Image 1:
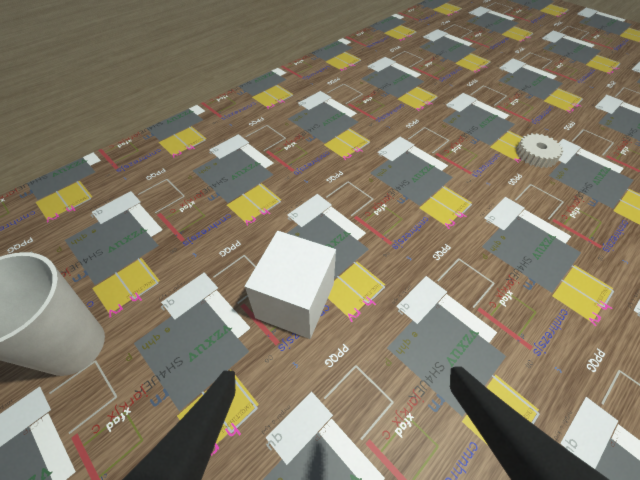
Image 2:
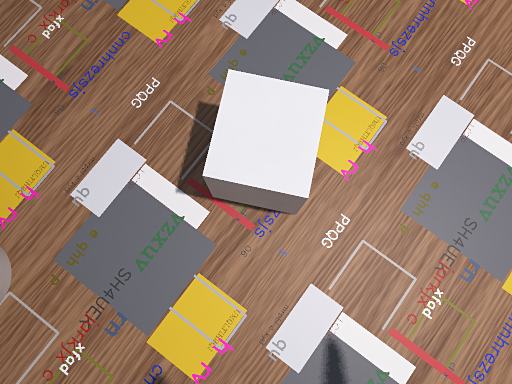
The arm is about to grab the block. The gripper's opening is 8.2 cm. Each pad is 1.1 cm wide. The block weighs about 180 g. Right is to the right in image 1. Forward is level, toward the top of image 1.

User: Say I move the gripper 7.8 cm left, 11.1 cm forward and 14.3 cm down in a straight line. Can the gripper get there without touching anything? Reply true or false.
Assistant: false
